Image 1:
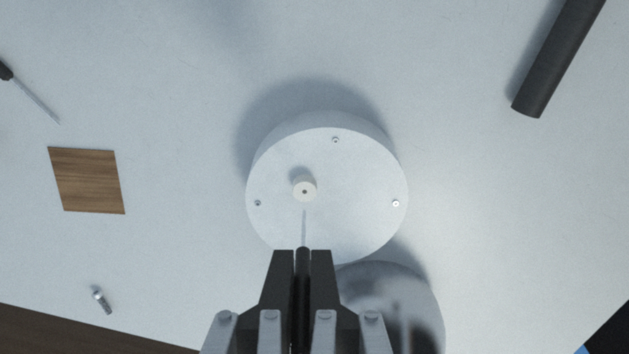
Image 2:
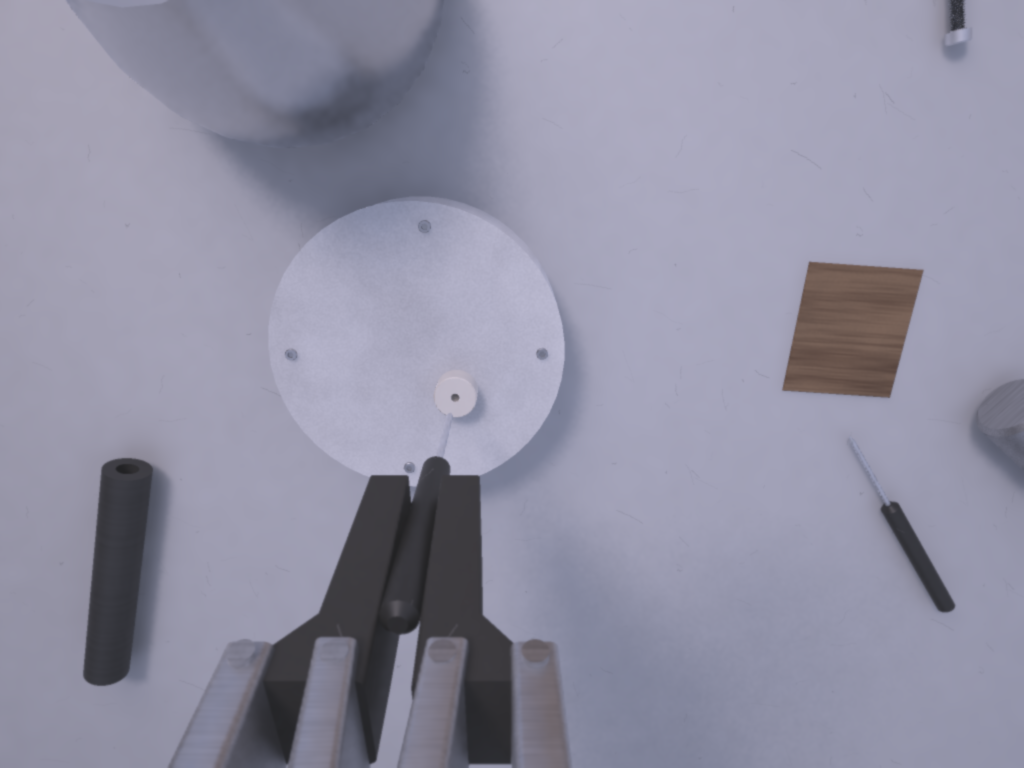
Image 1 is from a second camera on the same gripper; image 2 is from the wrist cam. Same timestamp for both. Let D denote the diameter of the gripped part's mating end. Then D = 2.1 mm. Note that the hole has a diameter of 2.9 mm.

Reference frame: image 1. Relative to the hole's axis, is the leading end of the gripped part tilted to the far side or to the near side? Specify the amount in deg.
far side, 1 deg
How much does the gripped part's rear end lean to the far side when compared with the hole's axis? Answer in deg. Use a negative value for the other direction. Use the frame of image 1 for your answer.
-1
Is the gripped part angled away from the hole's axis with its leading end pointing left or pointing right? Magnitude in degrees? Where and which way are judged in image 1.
0 deg
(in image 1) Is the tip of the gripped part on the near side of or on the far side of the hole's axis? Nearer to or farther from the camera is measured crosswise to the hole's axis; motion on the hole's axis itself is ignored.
far side
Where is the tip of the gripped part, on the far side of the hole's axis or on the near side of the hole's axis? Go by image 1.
far side
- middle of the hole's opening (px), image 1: (304, 191)
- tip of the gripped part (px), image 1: (304, 208)
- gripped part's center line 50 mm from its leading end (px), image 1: (302, 267)
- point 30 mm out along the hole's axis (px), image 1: (303, 221)
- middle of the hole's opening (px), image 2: (455, 397)
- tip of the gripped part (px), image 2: (450, 412)
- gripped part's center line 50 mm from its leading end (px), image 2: (431, 489)
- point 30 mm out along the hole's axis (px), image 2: (447, 432)
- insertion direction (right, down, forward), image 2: [0.00, -0.32, 0.95]
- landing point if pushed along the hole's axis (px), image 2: (454, 395)
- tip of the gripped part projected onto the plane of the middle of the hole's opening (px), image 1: (304, 193)
